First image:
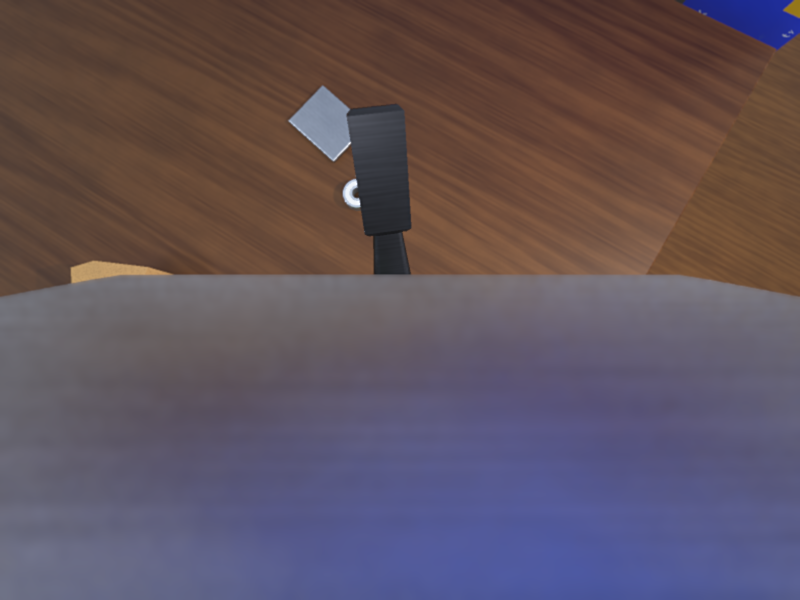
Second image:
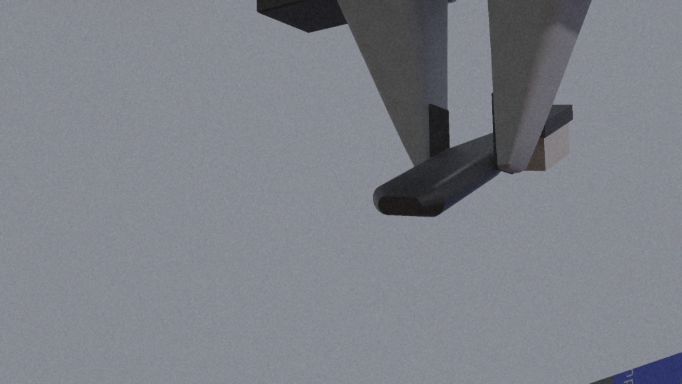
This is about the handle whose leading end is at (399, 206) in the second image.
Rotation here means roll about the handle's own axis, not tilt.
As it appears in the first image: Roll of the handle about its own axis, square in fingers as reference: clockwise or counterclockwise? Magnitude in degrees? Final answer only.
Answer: Counterclockwise, 9°

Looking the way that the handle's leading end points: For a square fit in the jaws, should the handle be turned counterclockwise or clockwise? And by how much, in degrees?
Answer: Clockwise, 9°
